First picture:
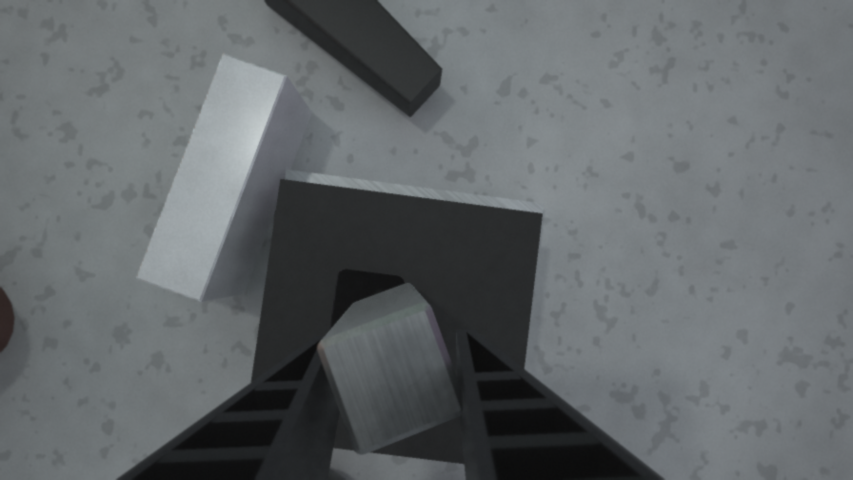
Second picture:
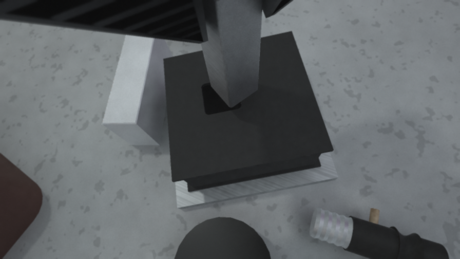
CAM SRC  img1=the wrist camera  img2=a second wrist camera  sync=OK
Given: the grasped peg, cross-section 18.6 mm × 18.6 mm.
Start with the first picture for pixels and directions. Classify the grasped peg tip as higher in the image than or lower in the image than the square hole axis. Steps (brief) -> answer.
Tip at [391, 322], square hole at [367, 306]
Gap along the axis ≈ 9.3 mm
Pushed straight in, it lands at [393, 318]
Its miss has a component of 12.5 px down in the image
Scale that way ≈ 3.26 px/mm
Offset = 12.5 / 3.26 = 3.8 mm
So: lower
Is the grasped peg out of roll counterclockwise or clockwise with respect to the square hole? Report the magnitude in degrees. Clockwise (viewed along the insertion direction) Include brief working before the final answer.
Across its tip, its midline runs from [364, 332] to [418, 312]
Matched to the square hole, that would run from [363, 319] to [419, 325]
So it's rolled about 27° counterclockwise
So: counterclockwise, 27°
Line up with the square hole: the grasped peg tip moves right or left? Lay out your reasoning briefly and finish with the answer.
Tip at [391, 322], square hole at [367, 306]
Gap along the axis ≈ 9.3 mm
Pushed straight in, it lands at [393, 318]
Its miss has a component of 25.9 px right
Scale that way ≈ 3.25 px/mm
Offset = 25.9 / 3.25 = 8.0 mm
So: left
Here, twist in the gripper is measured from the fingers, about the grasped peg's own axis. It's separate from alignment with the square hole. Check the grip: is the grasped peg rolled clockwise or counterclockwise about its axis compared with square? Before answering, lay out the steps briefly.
Across its tip, its midline runs from [364, 332] to [418, 312]
Square in the fingers, that would run from [363, 324] to [419, 321]
So it's rolled about 17° counterclockwise
So: counterclockwise
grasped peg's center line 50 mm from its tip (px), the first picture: [392, 358]
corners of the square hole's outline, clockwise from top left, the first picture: [338, 267], [405, 276], [396, 344], [328, 336]
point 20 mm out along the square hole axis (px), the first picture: [359, 313]
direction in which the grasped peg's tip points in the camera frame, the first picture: [-0.08, 0.04, 1.00]
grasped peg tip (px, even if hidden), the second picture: [234, 88]
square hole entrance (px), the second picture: [220, 95]
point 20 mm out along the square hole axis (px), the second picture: [214, 75]
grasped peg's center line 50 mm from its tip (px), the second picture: [226, 10]
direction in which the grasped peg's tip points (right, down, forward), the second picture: [0.07, 0.41, 0.91]
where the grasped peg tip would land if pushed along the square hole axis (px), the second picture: [235, 96]
